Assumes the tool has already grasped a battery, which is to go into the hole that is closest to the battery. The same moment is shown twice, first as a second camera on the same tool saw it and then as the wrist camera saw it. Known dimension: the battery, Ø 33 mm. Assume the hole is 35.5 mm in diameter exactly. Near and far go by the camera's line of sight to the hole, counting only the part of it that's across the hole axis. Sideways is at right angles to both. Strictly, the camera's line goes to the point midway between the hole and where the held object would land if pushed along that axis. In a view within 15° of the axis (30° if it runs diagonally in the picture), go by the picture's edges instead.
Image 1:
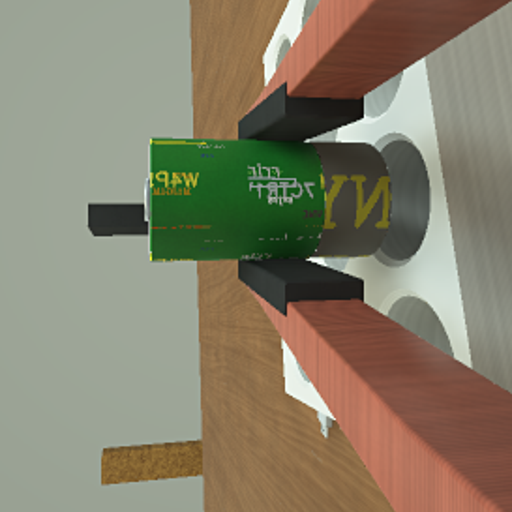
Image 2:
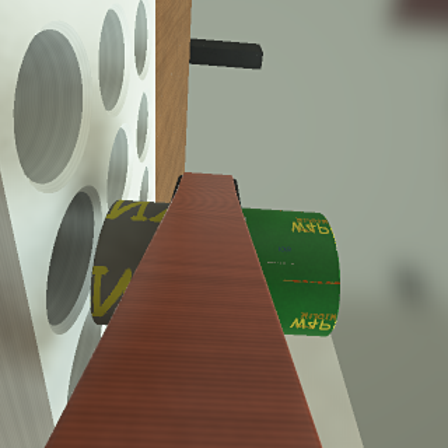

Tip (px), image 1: (362, 199)
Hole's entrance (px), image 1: (389, 200)
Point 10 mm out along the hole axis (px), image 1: (357, 200)
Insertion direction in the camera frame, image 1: [0.99, 0.00, 0.16]
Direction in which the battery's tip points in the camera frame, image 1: [0.99, 0.00, 0.16]
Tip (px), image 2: (109, 258)
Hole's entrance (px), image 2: (79, 254)
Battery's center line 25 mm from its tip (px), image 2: (197, 263)
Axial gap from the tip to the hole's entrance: 9 mm
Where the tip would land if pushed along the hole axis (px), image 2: (78, 256)
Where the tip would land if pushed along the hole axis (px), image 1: (391, 200)
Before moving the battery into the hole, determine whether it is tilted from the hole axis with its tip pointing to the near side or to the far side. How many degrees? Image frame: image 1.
0 degrees
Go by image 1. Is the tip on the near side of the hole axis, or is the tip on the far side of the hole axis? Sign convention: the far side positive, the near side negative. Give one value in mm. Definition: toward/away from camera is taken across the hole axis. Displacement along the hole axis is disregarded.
-1
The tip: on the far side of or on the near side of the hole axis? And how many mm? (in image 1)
1 mm to the near side
